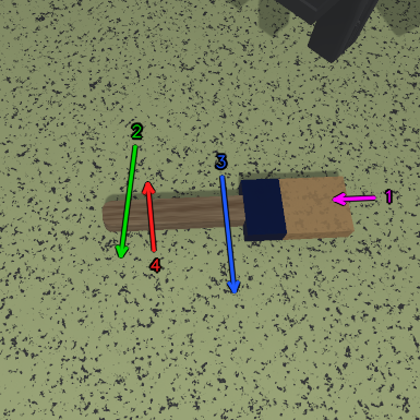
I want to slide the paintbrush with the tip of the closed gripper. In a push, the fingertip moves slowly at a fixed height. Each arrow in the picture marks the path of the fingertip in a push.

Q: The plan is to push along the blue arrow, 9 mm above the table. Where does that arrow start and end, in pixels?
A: From (222, 176) to (234, 291)

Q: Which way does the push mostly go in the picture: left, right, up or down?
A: down

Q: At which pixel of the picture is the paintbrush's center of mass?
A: (245, 210)

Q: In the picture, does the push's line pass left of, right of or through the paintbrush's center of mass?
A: Left of it

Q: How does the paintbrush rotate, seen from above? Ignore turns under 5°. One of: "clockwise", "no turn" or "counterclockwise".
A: counterclockwise
